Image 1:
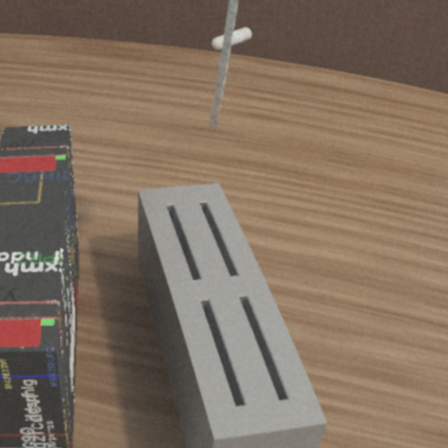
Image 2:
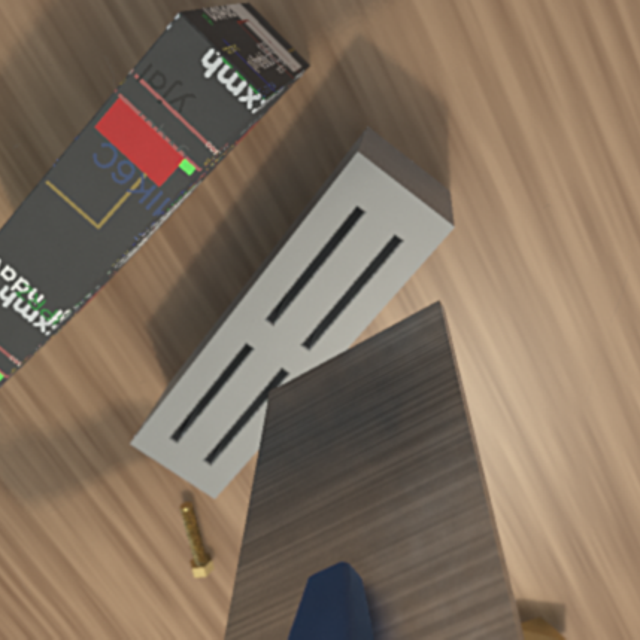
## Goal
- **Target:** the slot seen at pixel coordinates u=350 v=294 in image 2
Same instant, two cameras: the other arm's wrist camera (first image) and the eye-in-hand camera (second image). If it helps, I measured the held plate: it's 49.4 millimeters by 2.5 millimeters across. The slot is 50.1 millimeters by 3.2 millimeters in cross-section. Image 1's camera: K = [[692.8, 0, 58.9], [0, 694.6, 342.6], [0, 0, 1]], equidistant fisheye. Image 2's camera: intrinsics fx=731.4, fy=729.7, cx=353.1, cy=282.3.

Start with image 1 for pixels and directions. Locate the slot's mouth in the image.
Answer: (217, 235)
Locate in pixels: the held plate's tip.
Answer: (218, 100)
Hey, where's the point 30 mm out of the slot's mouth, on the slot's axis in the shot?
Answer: (223, 173)
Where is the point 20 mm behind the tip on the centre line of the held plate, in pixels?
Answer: (226, 52)
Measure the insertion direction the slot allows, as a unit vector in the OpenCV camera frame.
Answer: [0.07, 0.70, 0.71]
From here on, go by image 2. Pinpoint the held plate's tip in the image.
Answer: (354, 350)
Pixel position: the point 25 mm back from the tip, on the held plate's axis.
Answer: (354, 409)
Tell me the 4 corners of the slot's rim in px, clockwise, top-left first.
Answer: (394, 234), (402, 240), (309, 350), (301, 344)
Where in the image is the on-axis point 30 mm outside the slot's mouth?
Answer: (340, 336)
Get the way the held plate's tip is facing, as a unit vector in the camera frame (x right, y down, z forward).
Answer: [0.00, -0.43, 0.90]
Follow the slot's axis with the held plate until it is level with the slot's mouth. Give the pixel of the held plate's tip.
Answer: (370, 268)
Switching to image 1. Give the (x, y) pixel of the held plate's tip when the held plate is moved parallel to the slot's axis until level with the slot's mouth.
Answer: (209, 220)
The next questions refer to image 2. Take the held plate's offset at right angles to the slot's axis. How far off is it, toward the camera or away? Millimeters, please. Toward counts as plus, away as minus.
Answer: +10.4 mm
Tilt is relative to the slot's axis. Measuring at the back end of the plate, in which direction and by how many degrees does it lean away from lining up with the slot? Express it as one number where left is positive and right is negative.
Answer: -6°
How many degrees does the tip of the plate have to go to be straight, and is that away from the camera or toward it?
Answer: 2°, away from the camera
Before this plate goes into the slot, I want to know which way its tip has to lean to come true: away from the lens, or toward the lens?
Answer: Away from the lens
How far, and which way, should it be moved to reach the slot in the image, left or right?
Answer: 4.4 mm left
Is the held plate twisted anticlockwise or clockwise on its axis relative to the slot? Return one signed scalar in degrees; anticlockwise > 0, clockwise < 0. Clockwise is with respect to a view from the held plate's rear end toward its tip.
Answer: -21
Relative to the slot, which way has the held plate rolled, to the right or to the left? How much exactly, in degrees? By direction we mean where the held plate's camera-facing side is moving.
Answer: 21 degrees right
